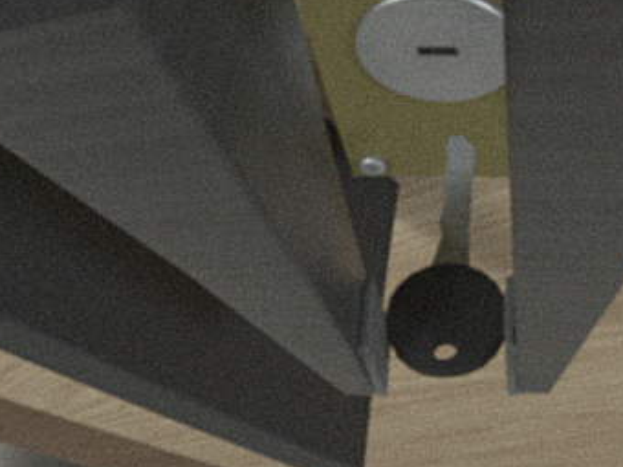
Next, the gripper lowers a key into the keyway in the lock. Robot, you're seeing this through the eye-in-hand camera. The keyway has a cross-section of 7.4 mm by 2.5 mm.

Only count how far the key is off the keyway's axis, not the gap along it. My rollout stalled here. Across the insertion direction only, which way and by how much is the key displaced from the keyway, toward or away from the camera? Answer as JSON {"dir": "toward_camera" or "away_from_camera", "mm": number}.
{"dir": "away_from_camera", "mm": 12.1}
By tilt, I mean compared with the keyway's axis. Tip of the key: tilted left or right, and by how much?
Left by 2°
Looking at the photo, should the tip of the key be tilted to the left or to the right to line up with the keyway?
To the right.
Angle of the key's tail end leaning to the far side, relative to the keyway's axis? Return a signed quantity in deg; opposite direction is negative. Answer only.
-4
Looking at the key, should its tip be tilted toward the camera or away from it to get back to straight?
toward
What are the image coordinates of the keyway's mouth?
[437, 51]
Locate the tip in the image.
[456, 139]
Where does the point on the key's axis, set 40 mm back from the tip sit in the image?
[446, 326]
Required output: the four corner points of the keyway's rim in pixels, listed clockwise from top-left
[416, 46], [457, 46], [458, 56], [418, 55]
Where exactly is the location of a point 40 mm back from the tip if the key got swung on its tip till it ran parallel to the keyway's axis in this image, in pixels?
[435, 331]
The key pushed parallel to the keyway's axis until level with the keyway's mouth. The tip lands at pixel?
[461, 95]
